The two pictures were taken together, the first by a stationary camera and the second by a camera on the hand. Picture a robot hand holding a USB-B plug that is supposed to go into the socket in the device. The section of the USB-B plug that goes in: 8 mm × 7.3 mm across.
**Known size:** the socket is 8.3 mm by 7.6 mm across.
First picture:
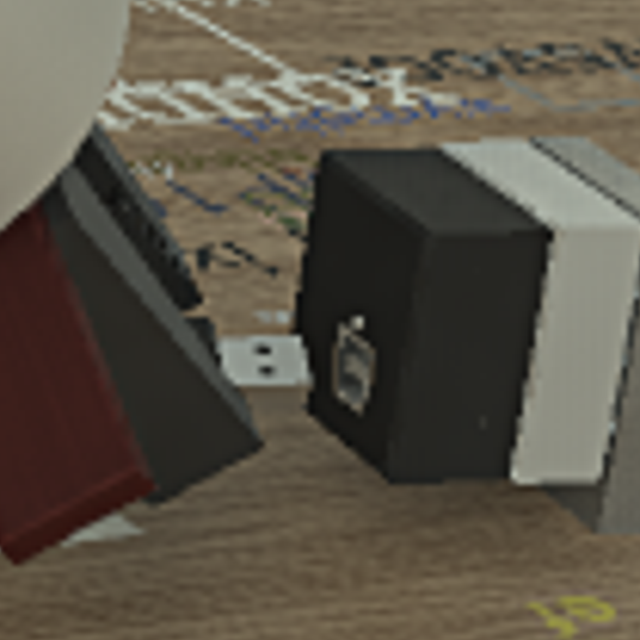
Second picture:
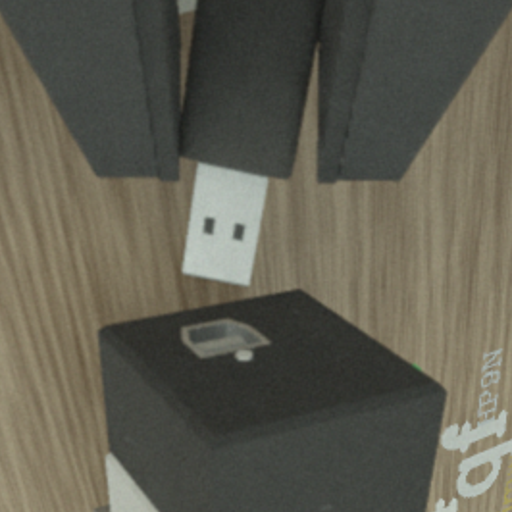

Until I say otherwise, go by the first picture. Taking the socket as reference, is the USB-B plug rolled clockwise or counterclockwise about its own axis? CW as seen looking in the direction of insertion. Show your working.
Across its tip, its midline runs from (298, 353) to (308, 401)
Matched to the socket, that would run from (296, 365) to (309, 389)
So it's rolled about 28° clockwise
=> clockwise
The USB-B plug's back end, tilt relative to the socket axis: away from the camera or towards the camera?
away
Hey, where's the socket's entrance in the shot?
(352, 370)
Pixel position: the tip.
(303, 377)
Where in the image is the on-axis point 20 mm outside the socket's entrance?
(217, 375)
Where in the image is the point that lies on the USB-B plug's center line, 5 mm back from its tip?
(265, 378)
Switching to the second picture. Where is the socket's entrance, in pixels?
(220, 336)
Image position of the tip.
(215, 275)
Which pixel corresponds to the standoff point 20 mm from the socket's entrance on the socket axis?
(219, 163)
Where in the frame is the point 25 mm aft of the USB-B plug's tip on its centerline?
(255, 31)
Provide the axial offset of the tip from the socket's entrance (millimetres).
7.5 mm
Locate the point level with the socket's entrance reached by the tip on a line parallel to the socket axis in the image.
(216, 335)
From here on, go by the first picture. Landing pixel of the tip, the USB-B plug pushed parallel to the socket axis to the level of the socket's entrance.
(353, 375)
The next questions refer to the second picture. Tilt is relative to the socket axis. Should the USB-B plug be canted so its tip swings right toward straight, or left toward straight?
Right
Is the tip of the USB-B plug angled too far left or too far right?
Too far left
